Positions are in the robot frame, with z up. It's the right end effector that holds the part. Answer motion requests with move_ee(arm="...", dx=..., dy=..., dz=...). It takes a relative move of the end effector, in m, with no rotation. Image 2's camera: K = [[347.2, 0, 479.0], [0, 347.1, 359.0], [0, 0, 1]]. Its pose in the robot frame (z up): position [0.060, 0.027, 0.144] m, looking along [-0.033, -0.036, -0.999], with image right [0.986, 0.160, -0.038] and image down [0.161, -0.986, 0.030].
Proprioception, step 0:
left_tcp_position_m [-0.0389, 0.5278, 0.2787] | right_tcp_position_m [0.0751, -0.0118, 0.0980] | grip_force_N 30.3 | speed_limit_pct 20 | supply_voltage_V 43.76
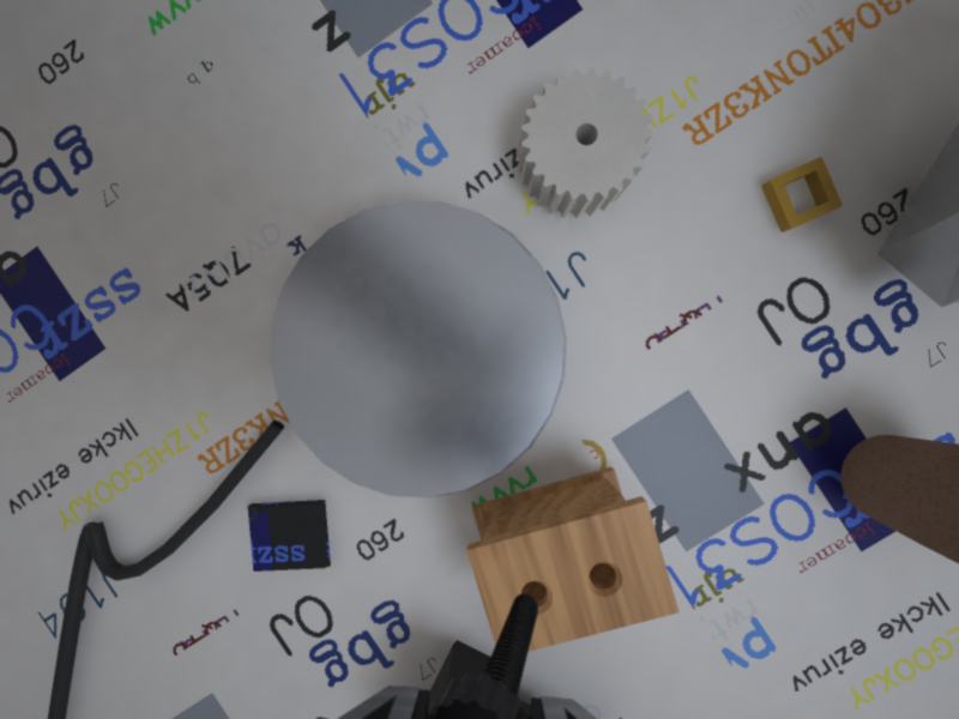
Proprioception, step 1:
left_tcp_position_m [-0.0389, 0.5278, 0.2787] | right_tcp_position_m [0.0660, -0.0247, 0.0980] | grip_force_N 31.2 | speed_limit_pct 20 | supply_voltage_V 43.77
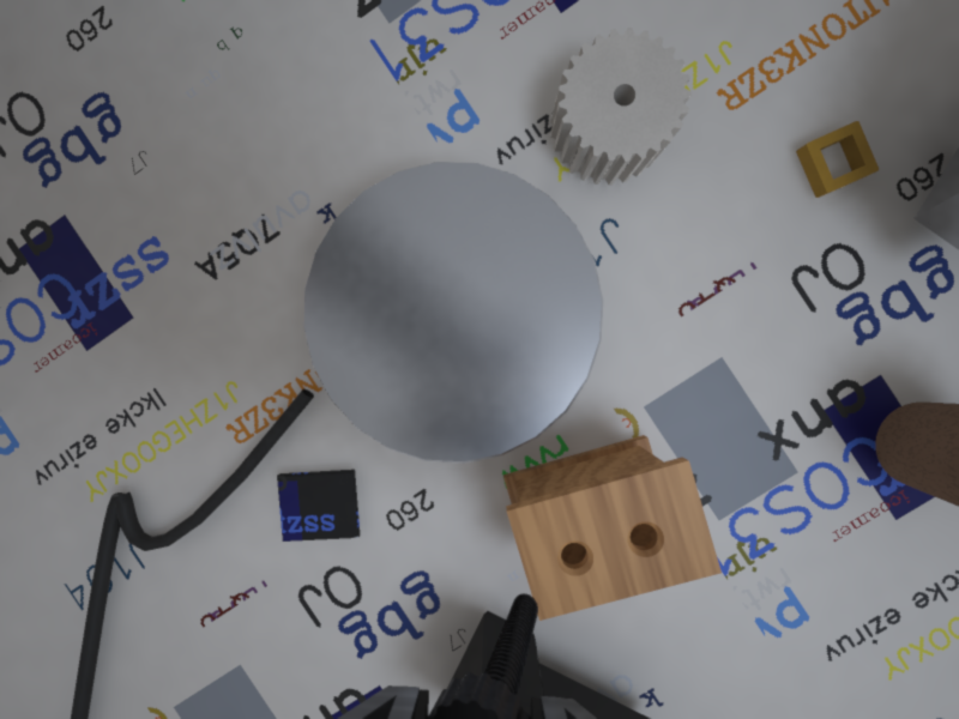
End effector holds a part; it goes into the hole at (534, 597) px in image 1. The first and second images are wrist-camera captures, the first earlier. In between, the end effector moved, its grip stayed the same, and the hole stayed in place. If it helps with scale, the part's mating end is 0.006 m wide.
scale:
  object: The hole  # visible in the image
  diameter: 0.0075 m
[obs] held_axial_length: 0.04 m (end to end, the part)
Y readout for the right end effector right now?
-0.0247
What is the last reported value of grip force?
31.2 N
